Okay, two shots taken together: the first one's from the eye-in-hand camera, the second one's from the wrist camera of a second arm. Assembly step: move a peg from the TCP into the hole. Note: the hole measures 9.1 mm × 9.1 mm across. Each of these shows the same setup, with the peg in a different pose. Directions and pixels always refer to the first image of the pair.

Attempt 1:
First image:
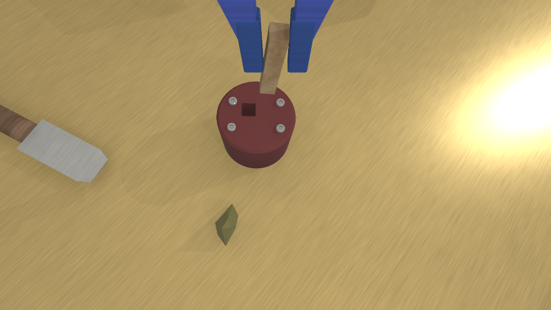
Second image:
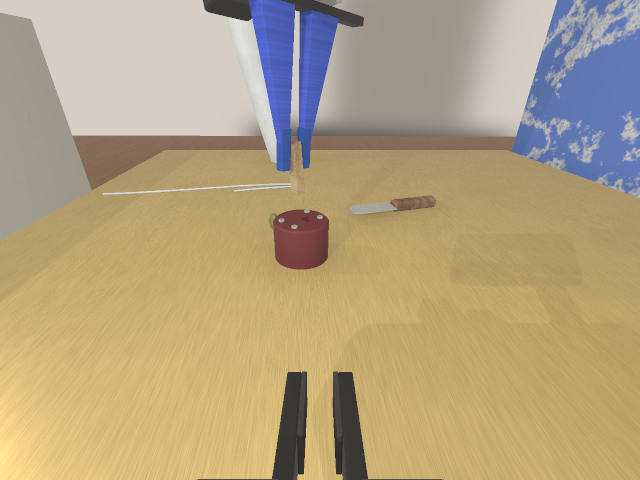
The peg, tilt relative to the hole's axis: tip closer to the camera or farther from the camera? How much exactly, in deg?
0 deg
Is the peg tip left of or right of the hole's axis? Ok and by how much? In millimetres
Right, 11 mm
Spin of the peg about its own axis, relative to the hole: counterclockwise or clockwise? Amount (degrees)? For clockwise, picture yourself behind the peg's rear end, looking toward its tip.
0 deg
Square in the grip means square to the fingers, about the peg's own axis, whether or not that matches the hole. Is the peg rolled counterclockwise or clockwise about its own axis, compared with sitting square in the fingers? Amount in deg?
0 deg
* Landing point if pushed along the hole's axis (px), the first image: (265, 110)

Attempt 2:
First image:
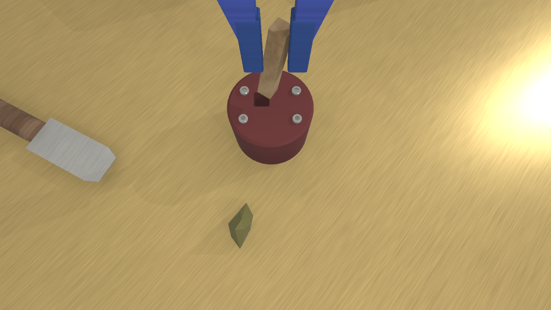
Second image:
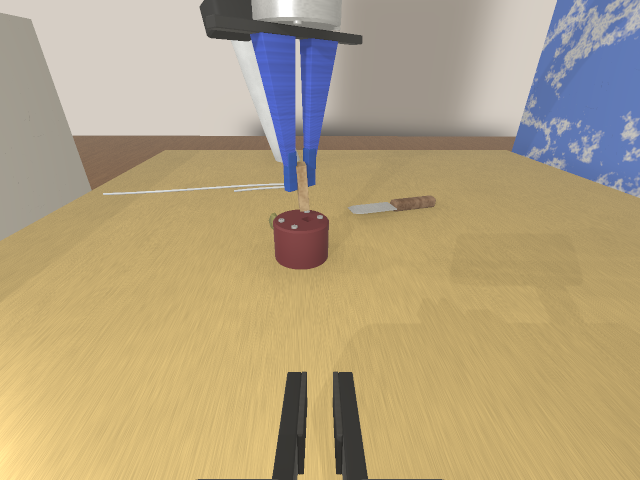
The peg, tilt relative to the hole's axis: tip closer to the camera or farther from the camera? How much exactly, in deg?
Closer, 5 deg
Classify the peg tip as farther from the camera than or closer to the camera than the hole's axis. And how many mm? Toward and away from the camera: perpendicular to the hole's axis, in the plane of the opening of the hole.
Closer, 1 mm
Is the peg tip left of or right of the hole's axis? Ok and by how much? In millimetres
Right, 4 mm
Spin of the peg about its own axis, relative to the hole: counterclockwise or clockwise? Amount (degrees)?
Clockwise, 31 deg
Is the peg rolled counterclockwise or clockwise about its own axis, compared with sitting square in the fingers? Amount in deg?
Clockwise, 30 deg
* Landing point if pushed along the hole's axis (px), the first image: (267, 100)

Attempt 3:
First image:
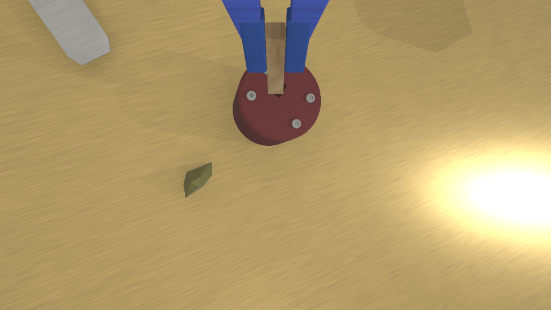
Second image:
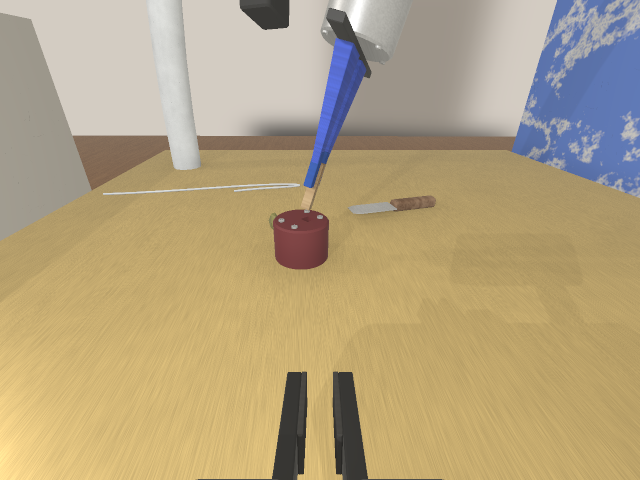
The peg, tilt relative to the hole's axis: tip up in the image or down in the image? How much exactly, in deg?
Down, 14 deg
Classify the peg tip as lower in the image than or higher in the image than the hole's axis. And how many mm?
Lower, 3 mm
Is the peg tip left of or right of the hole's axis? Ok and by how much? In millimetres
Left, 3 mm
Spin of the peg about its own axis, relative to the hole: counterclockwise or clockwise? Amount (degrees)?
Counterclockwise, 28 deg
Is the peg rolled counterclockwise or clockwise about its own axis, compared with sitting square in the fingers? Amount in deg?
Counterclockwise, 1 deg
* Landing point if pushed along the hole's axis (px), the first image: (271, 92)

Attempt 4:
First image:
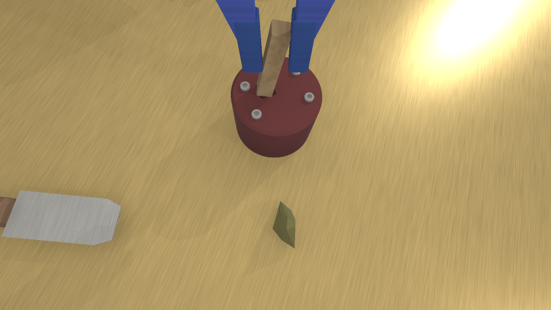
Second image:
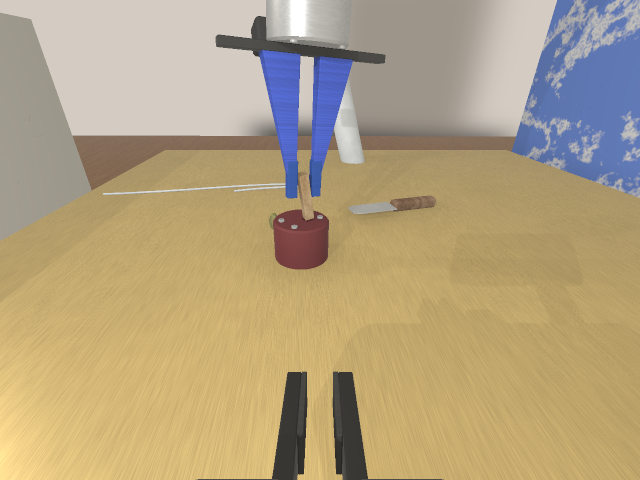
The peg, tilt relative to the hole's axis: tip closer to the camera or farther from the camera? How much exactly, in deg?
Closer, 4 deg
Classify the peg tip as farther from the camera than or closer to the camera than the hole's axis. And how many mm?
Closer, 1 mm
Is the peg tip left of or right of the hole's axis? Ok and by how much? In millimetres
Left, 1 mm
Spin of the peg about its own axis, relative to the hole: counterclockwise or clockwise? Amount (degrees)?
Clockwise, 21 deg
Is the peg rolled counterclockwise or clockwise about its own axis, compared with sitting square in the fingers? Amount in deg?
Counterclockwise, 1 deg
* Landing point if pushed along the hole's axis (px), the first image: (264, 91)

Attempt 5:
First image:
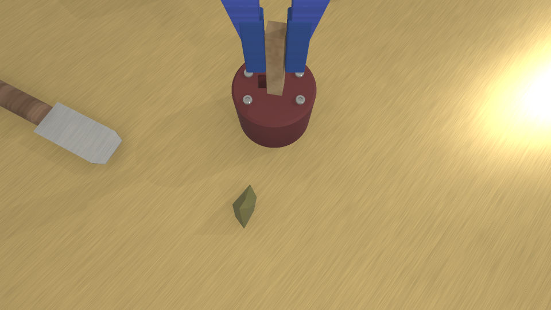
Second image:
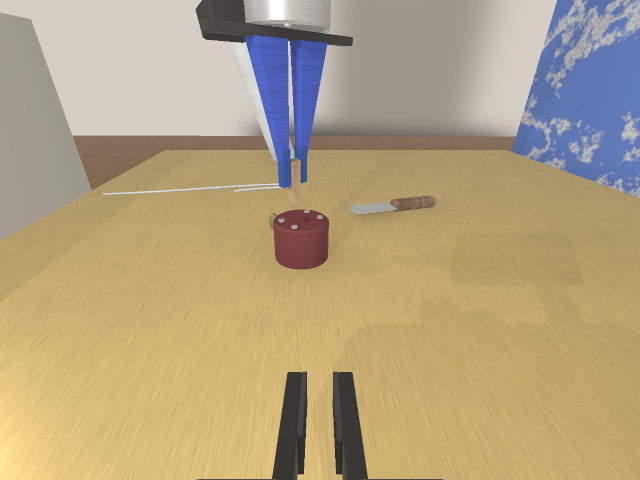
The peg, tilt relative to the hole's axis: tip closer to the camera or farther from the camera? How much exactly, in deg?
Closer, 1 deg
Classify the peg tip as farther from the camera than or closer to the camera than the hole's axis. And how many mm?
Closer, 11 mm
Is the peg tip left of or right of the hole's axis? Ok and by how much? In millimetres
Right, 6 mm
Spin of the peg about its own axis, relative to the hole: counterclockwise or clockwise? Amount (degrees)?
Clockwise, 10 deg
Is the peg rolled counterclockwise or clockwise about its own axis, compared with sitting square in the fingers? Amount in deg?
Clockwise, 10 deg
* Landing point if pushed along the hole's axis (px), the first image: (275, 97)
